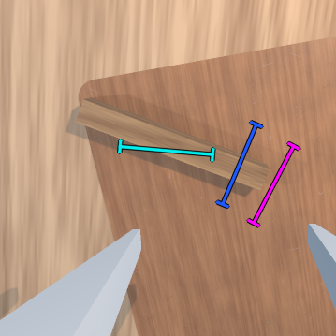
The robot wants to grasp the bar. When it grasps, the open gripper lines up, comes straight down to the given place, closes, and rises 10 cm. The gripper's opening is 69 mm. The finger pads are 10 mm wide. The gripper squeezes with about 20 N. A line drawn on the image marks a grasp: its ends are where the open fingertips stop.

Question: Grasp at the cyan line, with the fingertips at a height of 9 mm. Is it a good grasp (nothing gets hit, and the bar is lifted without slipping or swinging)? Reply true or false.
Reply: false
